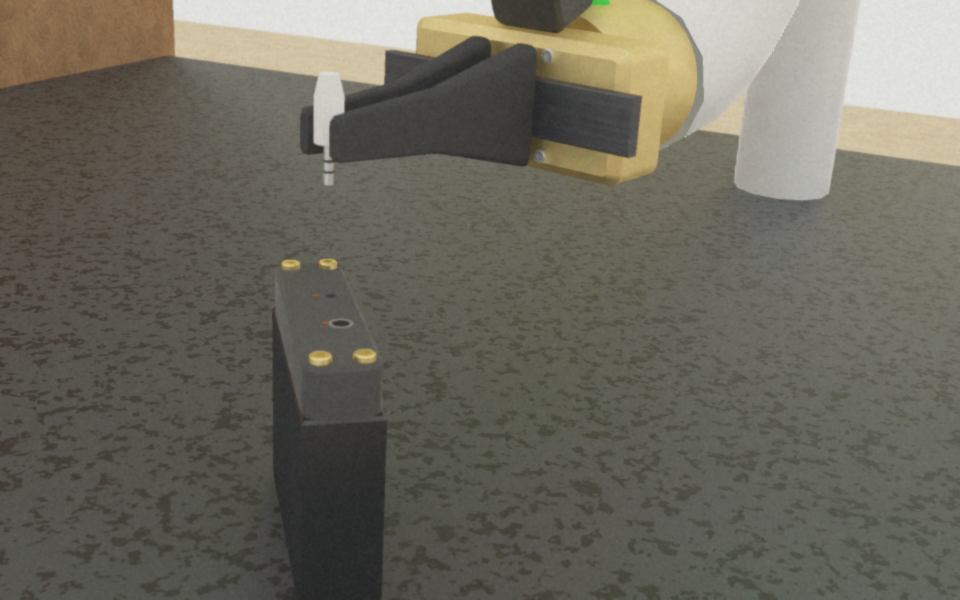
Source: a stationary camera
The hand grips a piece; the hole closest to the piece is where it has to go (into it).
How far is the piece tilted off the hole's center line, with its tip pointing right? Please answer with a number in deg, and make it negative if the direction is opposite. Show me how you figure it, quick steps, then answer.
Tip at (328, 185)
30 mm back along its center line: (329, 91)
If it were straight, that would be at (329, 91)
The difference has a component of 0.5 px left
At about 3.26 px/mm, that's 0.5 / 3.26 = 0.2 mm
Its top leans asin(0.2 / 30) = 0° that way
Final answer: 0
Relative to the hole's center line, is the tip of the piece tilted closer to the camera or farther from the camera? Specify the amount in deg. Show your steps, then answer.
Tip at (328, 185)
30 mm back along its center line: (329, 91)
If it were straight, that would be at (329, 91)
The difference has a component of 0.1 px closer to the camera
At about 0.62 px/mm, that's 0.1 / 0.62 = 0.2 mm
Its top leans asin(0.2 / 30) = 0° that way
Final answer: 0°
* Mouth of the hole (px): (330, 296)
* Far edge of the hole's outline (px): (330, 294)
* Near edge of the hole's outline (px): (330, 298)
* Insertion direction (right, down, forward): [-0.06, 0.93, 0.35]
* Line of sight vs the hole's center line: 69°
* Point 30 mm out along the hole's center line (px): (331, 208)
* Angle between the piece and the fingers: 91°
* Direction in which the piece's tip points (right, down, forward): [-0.05, 0.93, 0.35]
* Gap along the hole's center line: 37.7 mm
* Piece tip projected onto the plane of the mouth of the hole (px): (327, 296)
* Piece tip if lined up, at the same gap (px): (331, 185)
